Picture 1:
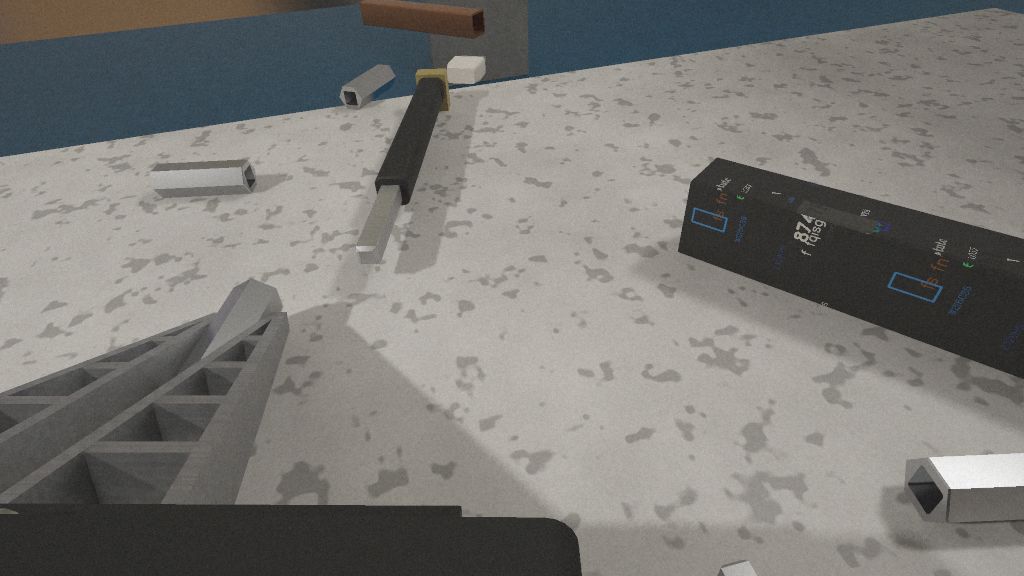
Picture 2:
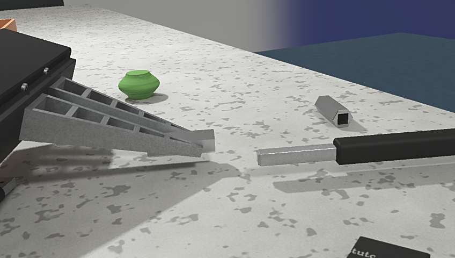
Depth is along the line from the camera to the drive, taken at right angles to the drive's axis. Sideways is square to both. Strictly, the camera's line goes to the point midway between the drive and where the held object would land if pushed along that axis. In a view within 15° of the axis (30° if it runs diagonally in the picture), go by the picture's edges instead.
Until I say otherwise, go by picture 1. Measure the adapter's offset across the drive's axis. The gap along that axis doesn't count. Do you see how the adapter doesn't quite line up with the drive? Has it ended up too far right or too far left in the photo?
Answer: It's ended up too far left.
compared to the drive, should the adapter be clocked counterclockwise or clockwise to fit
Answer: clockwise
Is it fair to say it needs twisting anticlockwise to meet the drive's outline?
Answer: No
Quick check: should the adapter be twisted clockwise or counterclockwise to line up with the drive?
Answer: clockwise
